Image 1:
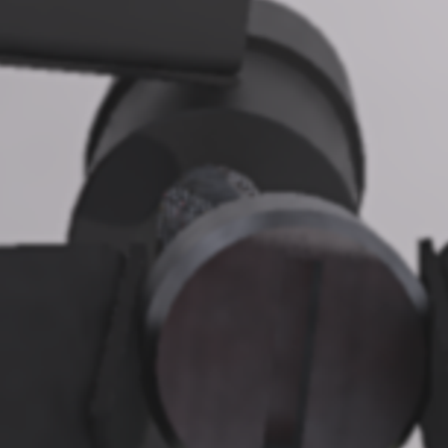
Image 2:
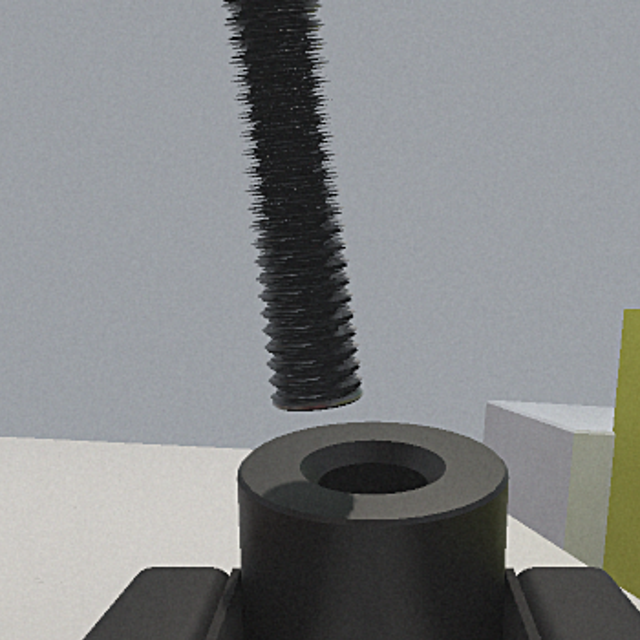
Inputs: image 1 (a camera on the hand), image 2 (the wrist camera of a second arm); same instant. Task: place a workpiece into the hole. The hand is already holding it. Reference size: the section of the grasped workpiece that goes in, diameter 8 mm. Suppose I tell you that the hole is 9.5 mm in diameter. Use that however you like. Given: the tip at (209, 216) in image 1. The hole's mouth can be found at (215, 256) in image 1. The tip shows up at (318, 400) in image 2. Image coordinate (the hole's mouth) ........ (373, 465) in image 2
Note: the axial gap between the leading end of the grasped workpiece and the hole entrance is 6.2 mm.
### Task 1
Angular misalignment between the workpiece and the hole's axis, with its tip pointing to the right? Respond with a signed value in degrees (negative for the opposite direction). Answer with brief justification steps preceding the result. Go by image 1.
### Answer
Tip at (209, 216)
30 mm back along its center line: (251, 290)
If it were straight, that would be at (193, 335)
The difference has a component of 58.4 px to the right
At about 16.75 px/mm, that's 58.4 / 16.75 = 3.5 mm
Its rear end leans asin(3.5 / 30) = 7° that way, so its tip points to the left
Answer: -7
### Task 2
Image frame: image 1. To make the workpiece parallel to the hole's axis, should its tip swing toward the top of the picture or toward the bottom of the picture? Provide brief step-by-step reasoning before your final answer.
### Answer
Tip at (209, 216)
30 mm back along its center line: (251, 290)
If it were straight, that would be at (193, 335)
The difference has a component of 43.1 px toward the top of the picture
At about 16.18 px/mm, that's 43.1 / 16.18 = 2.7 mm
Its rear end leans asin(2.7 / 30) = 5° that way, so its tip points toward the bottom of the picture
Answer: up
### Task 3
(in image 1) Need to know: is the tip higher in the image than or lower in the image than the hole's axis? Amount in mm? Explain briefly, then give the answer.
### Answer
Tip at (209, 216), hole at (215, 256)
Gap along the axis ≈ 6.2 mm
Pushed straight in, it lands at (212, 198)
Its miss has a component of 58.4 px toward the top of the picture
Scale that way ≈ 12.51 px/mm
Offset = 58.4 / 12.51 = 4.7 mm
Answer: 4.7 mm higher
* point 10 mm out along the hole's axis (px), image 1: (211, 291)
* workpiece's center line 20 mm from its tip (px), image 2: (290, 158)
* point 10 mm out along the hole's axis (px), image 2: (373, 354)
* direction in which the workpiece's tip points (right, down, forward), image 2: [0.10, 0.96, 0.25]
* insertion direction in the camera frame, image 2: [0.00, 0.94, 0.35]
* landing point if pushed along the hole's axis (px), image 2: (319, 469)
